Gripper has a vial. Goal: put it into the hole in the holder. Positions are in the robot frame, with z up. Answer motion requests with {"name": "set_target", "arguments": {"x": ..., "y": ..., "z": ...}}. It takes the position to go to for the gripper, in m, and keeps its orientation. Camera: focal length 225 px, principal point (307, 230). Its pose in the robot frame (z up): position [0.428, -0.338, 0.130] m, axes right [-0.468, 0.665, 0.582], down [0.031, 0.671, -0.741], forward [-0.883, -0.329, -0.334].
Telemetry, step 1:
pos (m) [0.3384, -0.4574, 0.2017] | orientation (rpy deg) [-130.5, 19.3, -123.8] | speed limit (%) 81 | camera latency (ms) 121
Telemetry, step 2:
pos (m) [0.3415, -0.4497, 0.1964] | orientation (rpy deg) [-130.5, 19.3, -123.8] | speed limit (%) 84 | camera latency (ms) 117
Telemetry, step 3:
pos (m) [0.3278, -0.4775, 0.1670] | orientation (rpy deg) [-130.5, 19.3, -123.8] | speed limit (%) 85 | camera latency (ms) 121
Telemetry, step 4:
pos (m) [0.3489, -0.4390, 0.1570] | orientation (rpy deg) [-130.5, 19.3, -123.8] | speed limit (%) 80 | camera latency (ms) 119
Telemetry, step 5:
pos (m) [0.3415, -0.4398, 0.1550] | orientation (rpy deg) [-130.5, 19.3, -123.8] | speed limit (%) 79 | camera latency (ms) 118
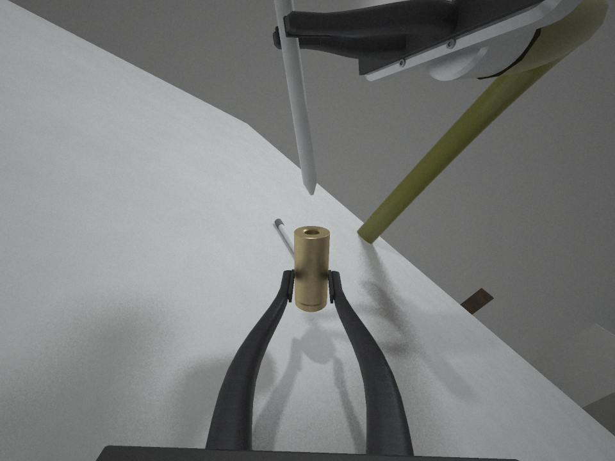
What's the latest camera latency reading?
118 ms

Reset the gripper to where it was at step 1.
{"name": "set_target", "arguments": {"x": 0.3384, "y": -0.4574, "z": 0.2017}}

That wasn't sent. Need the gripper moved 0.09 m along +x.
{"name": "set_target", "arguments": {"x": 0.4315, "y": -0.4398, "z": 0.1550}}
